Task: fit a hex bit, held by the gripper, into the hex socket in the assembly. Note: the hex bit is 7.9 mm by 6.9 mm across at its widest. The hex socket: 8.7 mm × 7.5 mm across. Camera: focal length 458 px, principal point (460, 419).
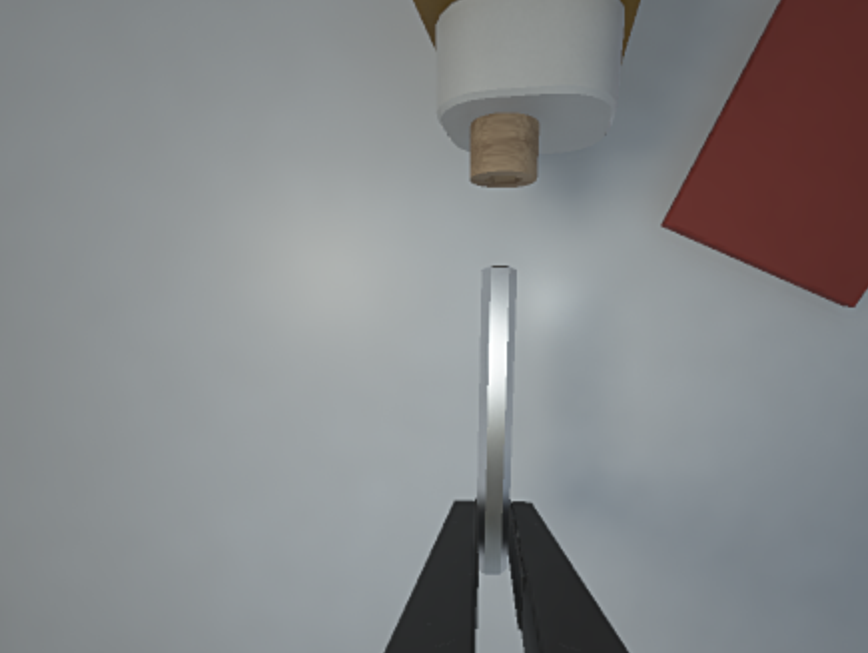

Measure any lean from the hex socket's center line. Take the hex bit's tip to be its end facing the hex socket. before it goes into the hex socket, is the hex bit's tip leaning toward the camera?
no
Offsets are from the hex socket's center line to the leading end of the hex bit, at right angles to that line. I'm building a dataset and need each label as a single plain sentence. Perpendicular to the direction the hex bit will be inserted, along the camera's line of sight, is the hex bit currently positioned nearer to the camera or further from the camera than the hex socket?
It is positioned nearer to the camera.
